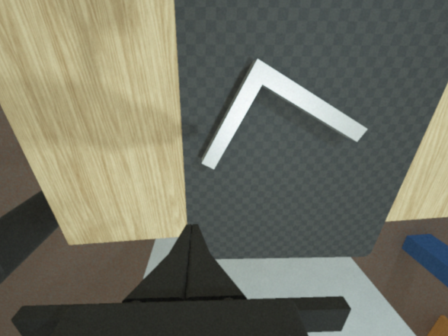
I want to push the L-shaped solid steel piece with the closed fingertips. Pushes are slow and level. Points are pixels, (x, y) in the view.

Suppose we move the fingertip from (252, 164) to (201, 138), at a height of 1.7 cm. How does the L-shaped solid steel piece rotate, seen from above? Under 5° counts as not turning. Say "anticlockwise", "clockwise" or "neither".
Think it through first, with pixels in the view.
In the view, it goes mostly left.
The center of mass is at (273, 112).
The push's line passes below the center of mass.
Pushing left, below the center of mass, turns it clockwise.
Answer: clockwise
